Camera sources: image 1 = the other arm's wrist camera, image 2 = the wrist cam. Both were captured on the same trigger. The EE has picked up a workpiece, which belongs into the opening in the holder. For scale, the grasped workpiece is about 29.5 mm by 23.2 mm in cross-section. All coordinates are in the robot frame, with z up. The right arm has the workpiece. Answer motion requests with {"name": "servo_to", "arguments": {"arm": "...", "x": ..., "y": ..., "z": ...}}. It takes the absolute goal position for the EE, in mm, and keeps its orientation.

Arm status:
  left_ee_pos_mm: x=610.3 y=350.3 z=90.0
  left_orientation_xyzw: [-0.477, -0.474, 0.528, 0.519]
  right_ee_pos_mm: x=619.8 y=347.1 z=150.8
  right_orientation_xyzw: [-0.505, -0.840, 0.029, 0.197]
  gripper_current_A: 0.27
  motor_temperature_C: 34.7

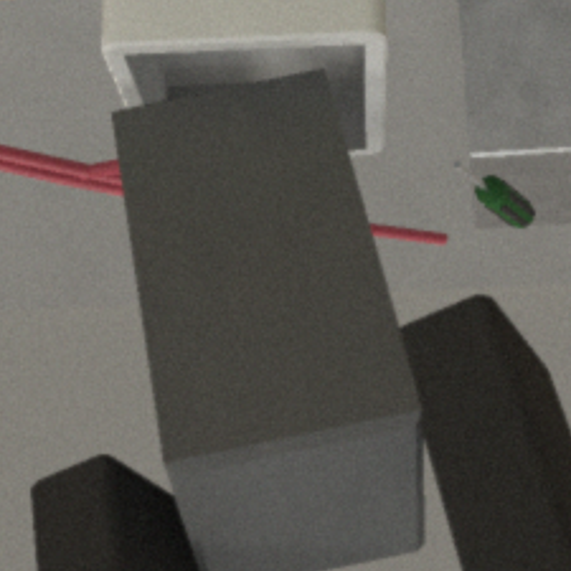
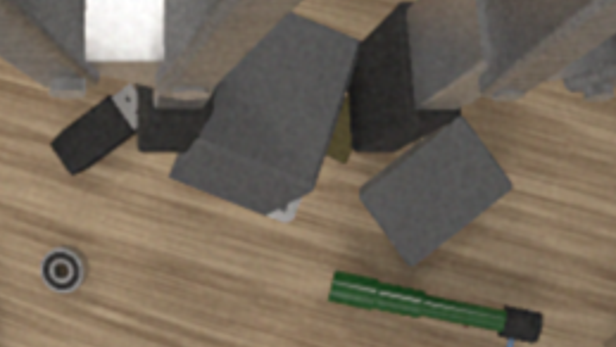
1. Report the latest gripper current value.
0.27 A
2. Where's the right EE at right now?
x=619.8 y=347.1 z=150.8
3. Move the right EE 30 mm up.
{"name": "servo_to", "arguments": {"arm": "right", "x": 619.8, "y": 347.1, "z": 180.8}}
